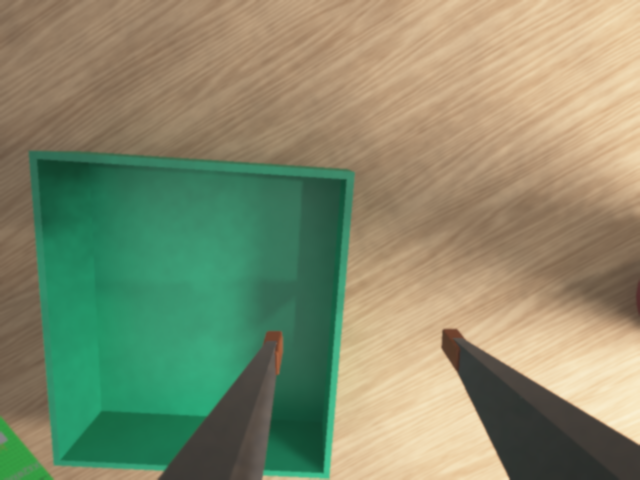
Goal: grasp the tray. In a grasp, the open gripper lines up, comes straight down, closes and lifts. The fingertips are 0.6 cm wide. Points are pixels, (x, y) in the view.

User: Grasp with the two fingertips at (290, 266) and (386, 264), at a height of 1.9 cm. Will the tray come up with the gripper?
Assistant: Yes
